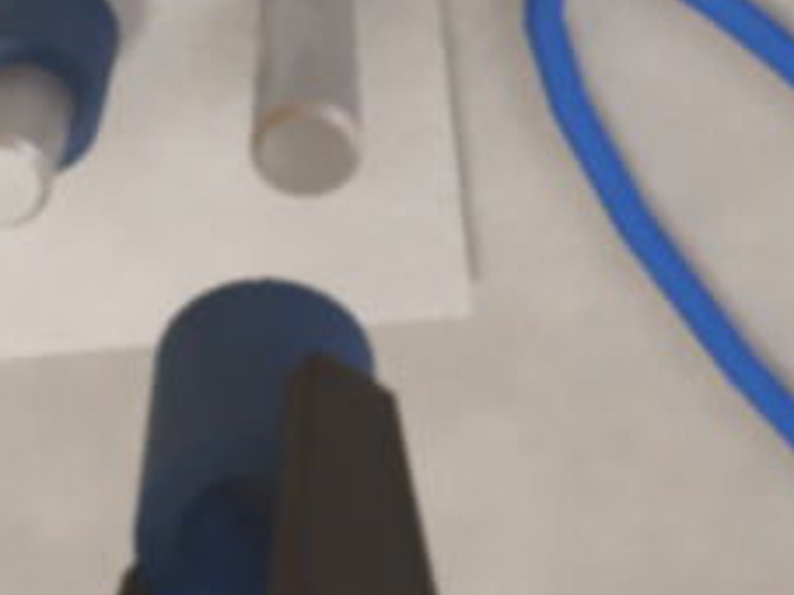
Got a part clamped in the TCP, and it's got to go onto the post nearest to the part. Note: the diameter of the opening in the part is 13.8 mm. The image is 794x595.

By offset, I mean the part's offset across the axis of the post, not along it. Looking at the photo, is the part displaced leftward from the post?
Yes
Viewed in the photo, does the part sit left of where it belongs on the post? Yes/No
Yes
